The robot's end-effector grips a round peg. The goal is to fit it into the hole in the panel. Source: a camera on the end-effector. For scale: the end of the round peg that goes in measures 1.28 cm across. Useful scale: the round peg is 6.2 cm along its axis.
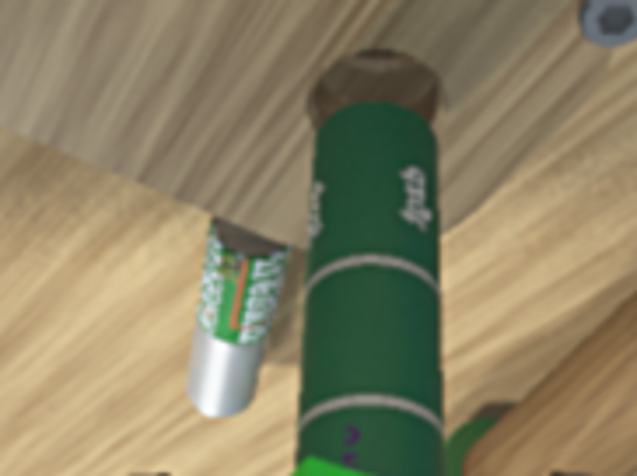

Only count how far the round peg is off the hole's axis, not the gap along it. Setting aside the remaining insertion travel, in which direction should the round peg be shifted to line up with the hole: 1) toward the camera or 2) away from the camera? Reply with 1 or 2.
1
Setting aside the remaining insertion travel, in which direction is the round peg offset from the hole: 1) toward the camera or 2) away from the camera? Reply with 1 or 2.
2
